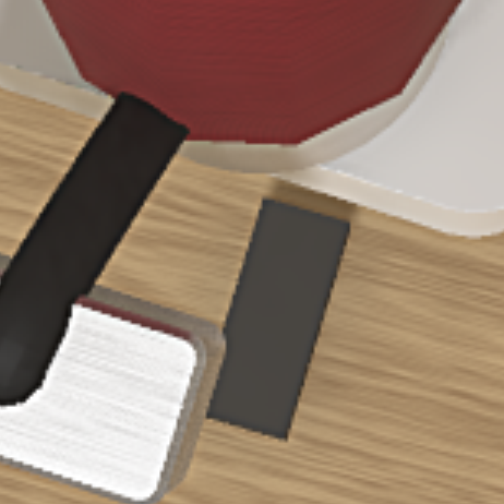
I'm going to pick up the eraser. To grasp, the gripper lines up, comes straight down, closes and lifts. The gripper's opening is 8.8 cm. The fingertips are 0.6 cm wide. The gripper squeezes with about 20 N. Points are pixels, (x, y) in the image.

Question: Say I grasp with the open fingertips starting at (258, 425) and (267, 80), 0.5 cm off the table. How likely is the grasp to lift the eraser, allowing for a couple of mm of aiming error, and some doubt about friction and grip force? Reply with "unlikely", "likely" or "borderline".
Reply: unlikely
